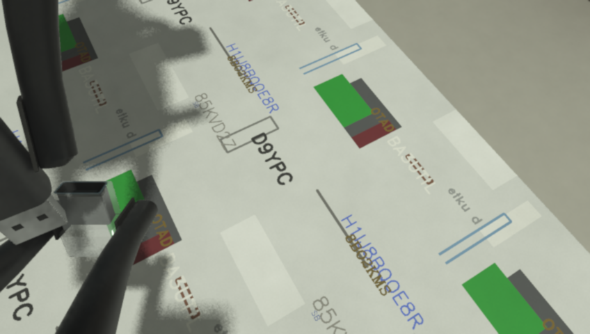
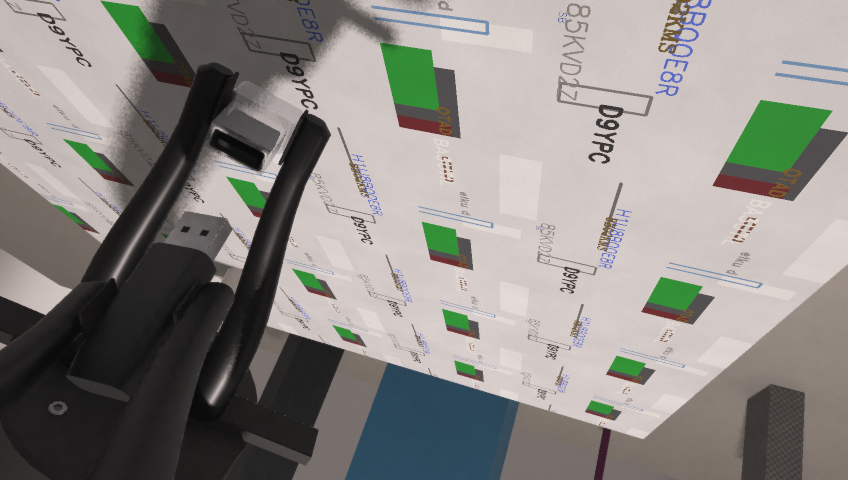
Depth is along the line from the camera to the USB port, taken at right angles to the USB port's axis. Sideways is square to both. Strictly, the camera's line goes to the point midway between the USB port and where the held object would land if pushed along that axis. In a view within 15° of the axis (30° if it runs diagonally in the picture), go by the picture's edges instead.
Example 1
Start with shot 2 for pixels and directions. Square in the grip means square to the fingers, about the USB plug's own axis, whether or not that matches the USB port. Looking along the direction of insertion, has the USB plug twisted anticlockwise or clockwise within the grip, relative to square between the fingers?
anticlockwise
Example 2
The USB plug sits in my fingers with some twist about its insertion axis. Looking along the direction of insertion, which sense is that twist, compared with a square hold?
Counterclockwise
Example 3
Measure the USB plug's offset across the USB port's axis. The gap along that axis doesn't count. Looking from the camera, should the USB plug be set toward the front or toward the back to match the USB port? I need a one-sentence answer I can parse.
It should be set toward the front.
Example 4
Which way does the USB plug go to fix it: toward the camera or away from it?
Toward the camera, 20.5 mm.
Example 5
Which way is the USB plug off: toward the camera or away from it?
Away from the camera, 20.5 mm.
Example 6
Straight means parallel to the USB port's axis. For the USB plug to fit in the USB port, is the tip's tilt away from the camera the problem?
No
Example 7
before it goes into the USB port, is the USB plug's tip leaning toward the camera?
yes
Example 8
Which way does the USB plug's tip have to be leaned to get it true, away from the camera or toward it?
Away
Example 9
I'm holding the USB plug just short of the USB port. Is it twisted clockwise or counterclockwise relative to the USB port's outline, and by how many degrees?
Counterclockwise, 30 degrees.
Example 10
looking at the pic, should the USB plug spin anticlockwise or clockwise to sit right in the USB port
clockwise
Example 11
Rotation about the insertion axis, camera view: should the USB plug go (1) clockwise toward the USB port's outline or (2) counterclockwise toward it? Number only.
1
